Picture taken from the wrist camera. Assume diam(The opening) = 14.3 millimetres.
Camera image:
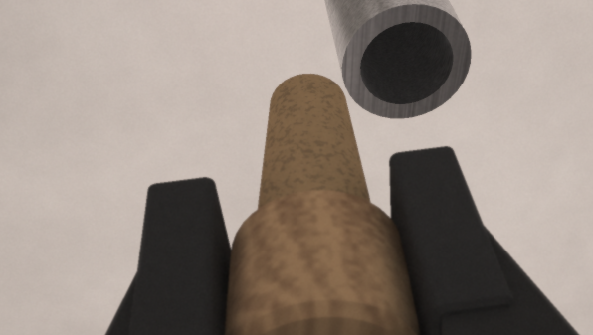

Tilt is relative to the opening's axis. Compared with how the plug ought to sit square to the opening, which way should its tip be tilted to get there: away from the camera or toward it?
Toward it

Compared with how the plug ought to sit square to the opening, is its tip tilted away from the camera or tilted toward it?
Away from the camera

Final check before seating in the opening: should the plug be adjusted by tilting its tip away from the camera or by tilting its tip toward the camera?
It should be adjusted by tilting its tip 2° toward the camera.

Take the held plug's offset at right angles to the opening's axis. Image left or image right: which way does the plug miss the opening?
Image left

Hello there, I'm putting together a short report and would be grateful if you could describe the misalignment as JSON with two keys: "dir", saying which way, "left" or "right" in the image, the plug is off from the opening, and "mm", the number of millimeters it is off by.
{"dir": "left", "mm": 15.6}

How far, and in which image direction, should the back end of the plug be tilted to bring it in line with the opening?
3° to the right

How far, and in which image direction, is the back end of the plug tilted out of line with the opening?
3° to the left
